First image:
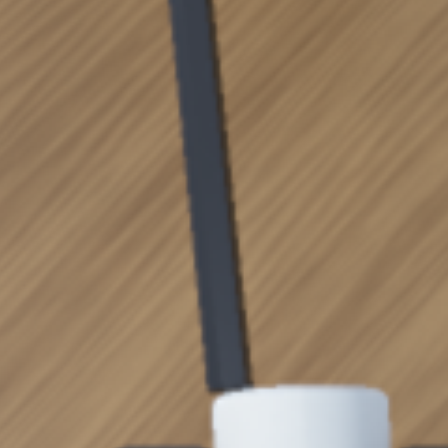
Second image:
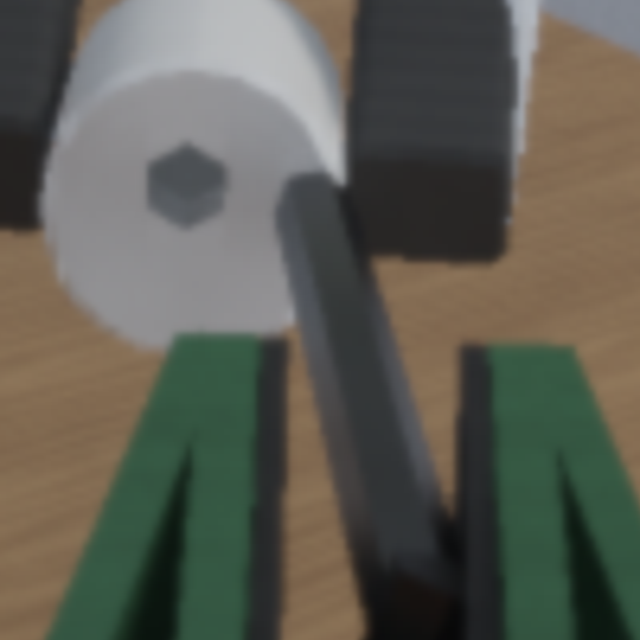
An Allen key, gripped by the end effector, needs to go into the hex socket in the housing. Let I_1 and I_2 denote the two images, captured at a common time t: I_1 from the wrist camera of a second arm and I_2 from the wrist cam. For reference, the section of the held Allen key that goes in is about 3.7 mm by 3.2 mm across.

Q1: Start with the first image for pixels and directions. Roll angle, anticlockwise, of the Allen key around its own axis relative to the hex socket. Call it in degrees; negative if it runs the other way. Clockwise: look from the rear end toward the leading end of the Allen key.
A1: -20

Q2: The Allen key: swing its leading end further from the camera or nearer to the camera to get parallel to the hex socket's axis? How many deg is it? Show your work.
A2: Leading end at [230, 391]
30 mm back along its center line: [193, 25]
If it were straight, that would be at [221, 29]
The difference has a component of 5.6 px nearer to the camera
At about 4.24 px/mm, that's 5.6 / 4.24 = 1.3 mm
Its rear end leans asin(1.3 / 30) = 2° that way, so its leading end points further from the camera
Answer: nearer, 2°

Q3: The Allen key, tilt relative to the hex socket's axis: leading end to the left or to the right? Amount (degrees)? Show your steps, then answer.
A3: Leading end at [230, 391]
30 mm back along its center line: [193, 25]
If it were straight, that would be at [221, 29]
The difference has a component of 26.8 px to the left
At about 12.18 px/mm, that's 26.8 / 12.18 = 2.2 mm
Its rear end leans asin(2.2 / 30) = 4° that way, so its leading end points to the right
Answer: right, 4°

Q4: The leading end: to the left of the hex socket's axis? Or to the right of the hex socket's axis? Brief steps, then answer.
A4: Leading end at [230, 391], hex socket at [304, 394]
Gap along the axis ≈ 0.4 mm
Pushed straight in, it lands at [230, 397]
Its miss has a component of 73.9 px to the left
Scale that way ≈ 12.81 px/mm
Offset = 73.9 / 12.81 = 5.8 mm
Answer: left

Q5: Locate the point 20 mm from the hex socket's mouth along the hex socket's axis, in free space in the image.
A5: [295, 147]

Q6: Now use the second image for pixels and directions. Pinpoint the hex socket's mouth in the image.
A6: [186, 186]

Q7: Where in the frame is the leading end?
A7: [313, 206]

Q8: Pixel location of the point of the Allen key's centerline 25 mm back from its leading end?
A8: [356, 371]

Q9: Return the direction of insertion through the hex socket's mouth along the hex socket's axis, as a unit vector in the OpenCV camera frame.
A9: [0.03, -0.07, 1.00]

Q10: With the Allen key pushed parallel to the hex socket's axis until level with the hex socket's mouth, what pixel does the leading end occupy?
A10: [313, 203]

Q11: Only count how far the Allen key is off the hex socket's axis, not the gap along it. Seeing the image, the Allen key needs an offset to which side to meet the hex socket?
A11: The left

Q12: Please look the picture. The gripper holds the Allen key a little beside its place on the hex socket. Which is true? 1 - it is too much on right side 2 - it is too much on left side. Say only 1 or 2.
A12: 1
